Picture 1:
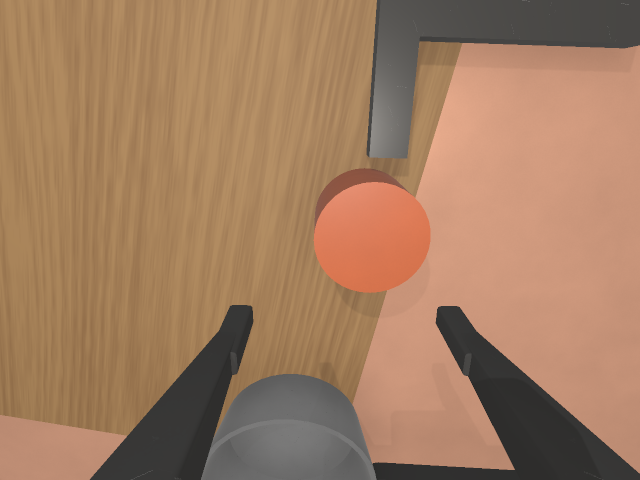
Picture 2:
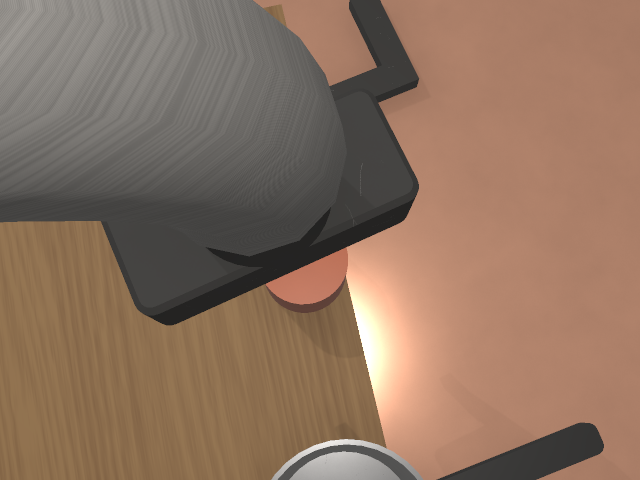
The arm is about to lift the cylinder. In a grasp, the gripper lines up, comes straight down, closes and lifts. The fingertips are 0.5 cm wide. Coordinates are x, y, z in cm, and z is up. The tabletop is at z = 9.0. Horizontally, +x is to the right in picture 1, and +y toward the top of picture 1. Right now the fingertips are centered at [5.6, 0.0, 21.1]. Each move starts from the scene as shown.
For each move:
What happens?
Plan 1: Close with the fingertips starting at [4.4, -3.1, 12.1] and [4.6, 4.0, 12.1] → It slips out as the fingers close.
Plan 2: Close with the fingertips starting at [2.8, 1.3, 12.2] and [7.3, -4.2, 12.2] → It slips out as the fingers close.
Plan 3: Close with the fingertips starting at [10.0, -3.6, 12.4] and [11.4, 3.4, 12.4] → A finger catches its edge, and pushes it aside.
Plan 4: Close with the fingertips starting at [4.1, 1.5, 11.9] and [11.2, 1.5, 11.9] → It's held firmly, and lifts cleanly.
